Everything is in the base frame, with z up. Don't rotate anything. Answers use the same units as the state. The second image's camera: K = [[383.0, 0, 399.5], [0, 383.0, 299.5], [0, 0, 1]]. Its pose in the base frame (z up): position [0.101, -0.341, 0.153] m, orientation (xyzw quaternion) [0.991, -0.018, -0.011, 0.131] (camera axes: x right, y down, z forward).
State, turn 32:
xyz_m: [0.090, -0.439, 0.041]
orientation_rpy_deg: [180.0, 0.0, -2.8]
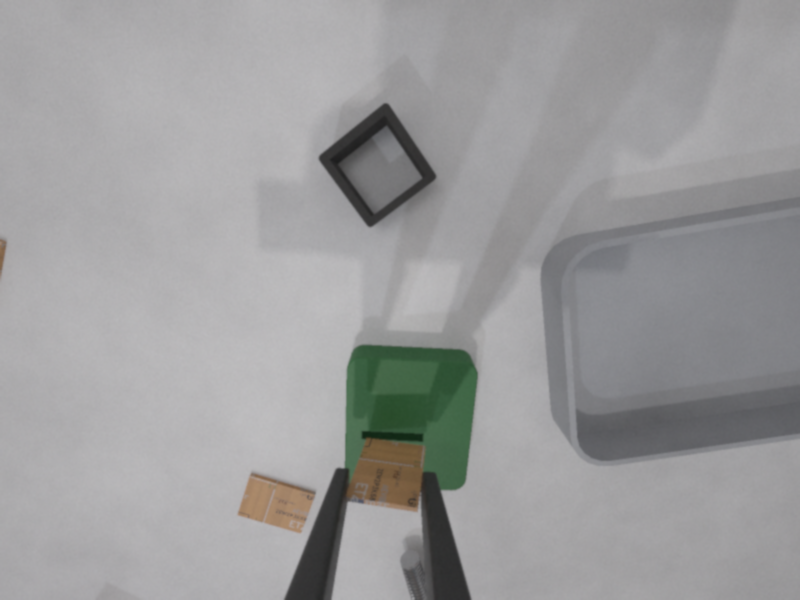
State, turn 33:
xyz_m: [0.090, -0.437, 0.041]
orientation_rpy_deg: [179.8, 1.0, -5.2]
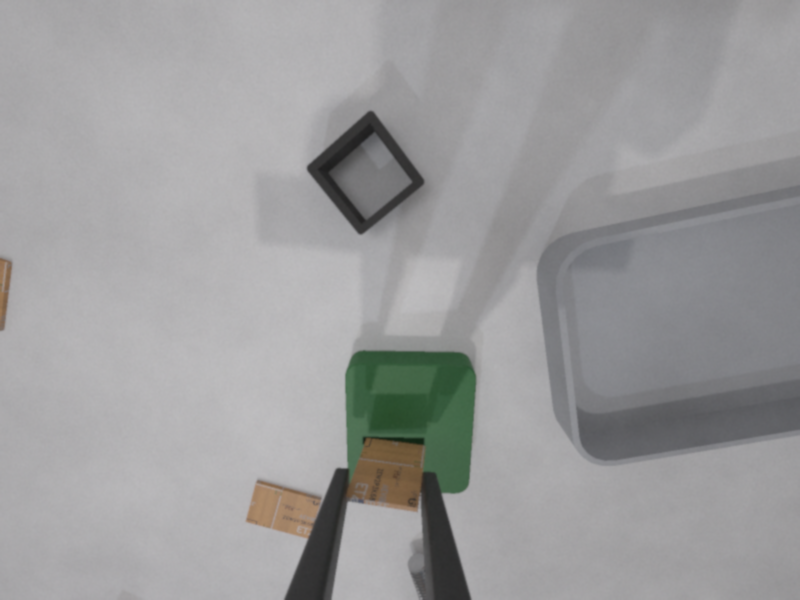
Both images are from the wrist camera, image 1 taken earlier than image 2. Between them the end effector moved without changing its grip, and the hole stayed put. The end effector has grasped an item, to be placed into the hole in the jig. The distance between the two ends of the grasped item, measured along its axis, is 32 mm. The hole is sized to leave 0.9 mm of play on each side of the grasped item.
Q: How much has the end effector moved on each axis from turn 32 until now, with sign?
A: [0.000, 0.002, 0.000]
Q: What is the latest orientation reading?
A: [179.8, 1.0, -5.2]
